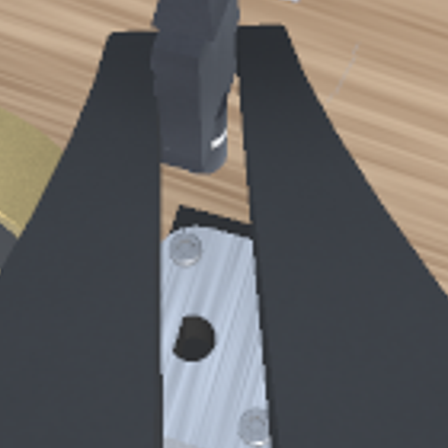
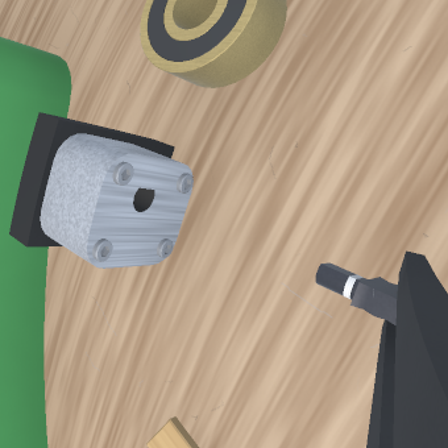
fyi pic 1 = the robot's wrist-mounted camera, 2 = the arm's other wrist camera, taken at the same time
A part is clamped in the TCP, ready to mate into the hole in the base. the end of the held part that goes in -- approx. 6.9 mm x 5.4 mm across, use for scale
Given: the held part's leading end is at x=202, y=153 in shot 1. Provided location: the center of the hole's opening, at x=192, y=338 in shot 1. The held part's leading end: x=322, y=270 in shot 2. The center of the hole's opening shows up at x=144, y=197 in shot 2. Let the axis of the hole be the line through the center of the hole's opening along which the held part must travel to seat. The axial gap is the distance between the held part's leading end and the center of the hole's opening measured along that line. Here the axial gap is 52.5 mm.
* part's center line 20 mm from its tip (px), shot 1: x=199, y=79
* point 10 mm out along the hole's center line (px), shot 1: x=190, y=318
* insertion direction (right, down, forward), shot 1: [0.02, 0.55, 0.84]
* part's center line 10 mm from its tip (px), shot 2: x=358, y=286
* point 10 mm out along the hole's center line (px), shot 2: x=169, y=209
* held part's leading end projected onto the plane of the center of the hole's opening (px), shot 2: x=164, y=199
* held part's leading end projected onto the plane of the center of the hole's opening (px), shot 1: x=207, y=289
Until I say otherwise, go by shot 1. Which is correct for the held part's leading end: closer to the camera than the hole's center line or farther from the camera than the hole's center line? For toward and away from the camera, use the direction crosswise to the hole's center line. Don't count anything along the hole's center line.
farther
